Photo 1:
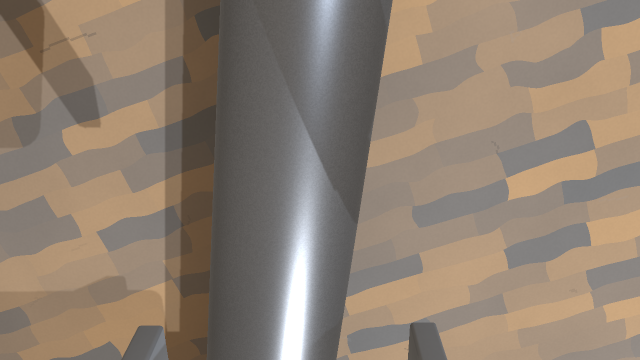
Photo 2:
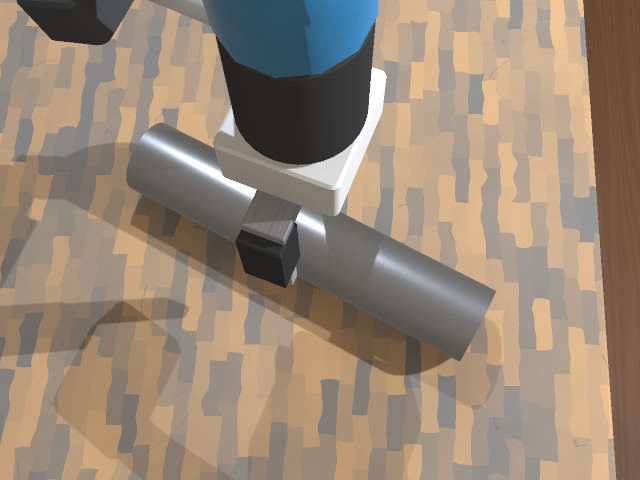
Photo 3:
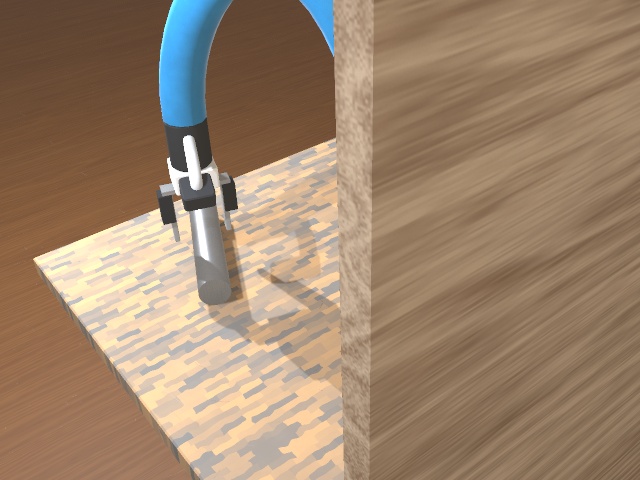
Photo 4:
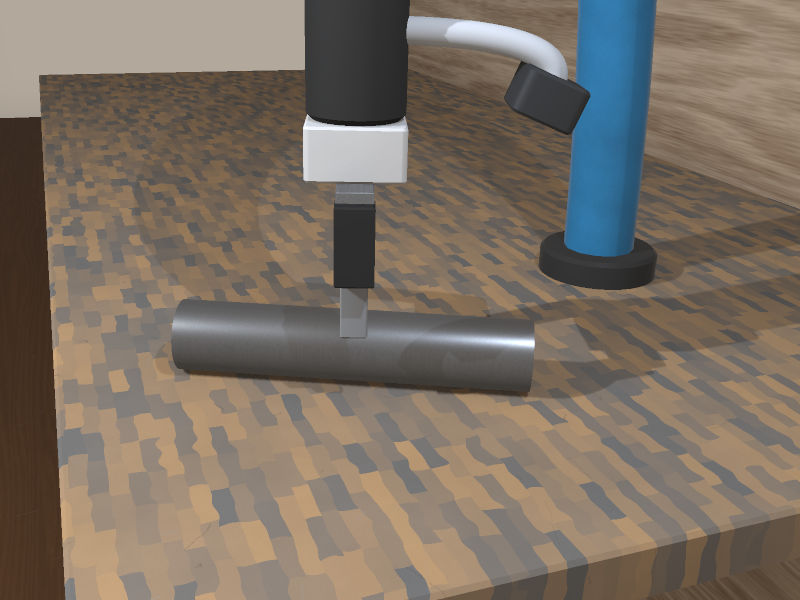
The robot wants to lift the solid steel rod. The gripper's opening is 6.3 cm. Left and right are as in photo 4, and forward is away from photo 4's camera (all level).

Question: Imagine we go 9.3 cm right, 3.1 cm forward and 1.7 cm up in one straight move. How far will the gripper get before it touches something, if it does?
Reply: All the way
